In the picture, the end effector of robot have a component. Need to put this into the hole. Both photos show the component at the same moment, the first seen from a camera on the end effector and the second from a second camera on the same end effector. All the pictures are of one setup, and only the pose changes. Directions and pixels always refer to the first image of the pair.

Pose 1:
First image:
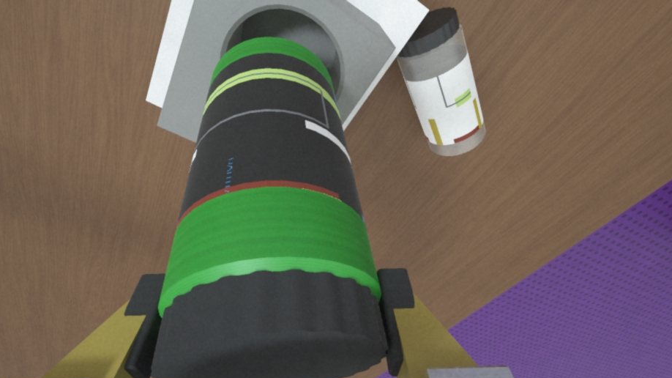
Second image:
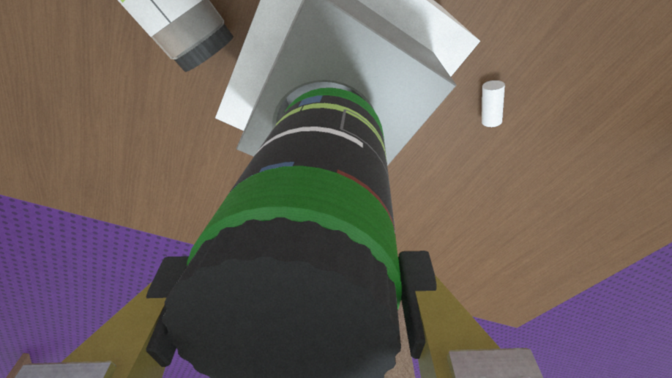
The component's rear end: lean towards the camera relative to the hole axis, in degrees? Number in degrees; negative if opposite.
-7.8
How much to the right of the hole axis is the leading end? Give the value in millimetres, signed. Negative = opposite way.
-2.2
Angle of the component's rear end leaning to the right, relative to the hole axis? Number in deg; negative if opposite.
+7.4
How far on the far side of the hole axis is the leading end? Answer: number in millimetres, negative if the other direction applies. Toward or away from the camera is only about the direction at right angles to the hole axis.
+5.3
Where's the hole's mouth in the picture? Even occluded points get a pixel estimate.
(283, 75)
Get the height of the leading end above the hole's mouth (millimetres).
15.8 mm

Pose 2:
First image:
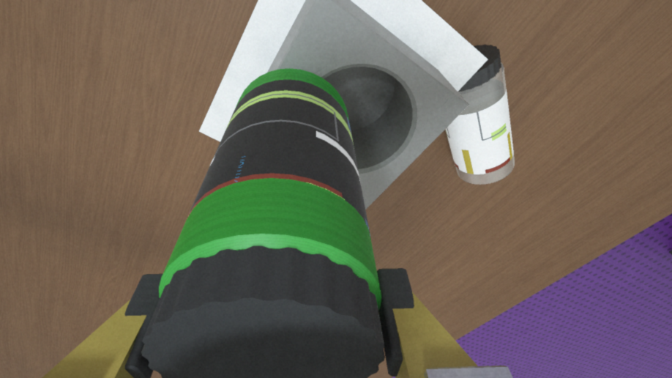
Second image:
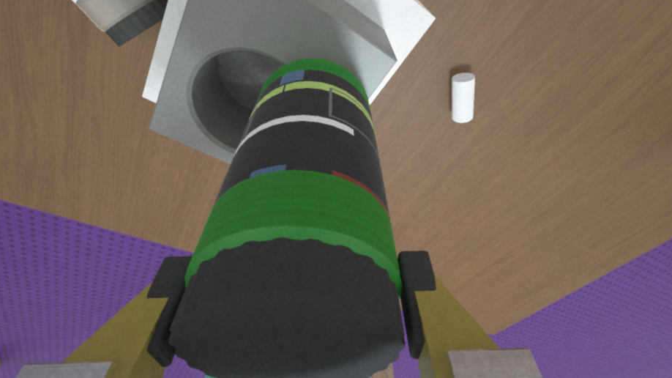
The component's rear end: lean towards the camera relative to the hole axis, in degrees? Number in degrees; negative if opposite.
0.0
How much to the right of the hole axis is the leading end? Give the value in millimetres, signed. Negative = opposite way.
-33.1
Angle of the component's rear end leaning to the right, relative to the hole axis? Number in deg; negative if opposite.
0.0
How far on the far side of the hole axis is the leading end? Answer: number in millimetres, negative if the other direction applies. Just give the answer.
-3.5
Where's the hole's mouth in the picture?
(356, 125)
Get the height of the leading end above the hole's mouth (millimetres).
0.2 mm

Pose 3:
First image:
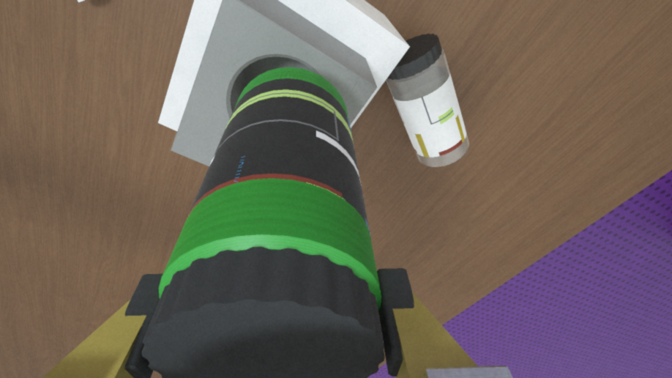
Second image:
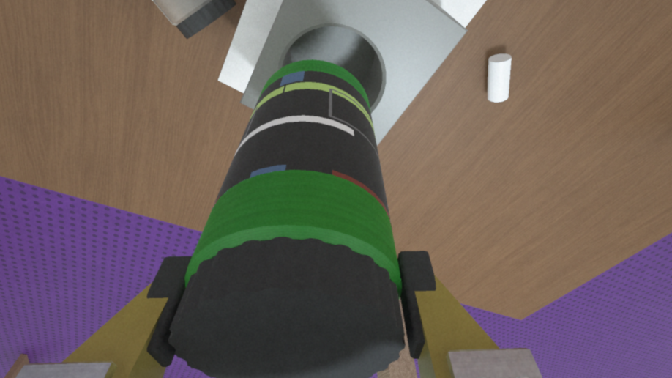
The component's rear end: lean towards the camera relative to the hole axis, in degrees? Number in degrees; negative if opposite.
0.0
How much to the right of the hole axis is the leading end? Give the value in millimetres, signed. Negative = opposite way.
+7.5
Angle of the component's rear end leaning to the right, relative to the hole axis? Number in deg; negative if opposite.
0.0
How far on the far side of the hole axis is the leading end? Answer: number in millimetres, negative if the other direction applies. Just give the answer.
-7.3
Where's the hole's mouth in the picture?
(280, 109)
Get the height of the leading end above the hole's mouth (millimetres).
27.2 mm
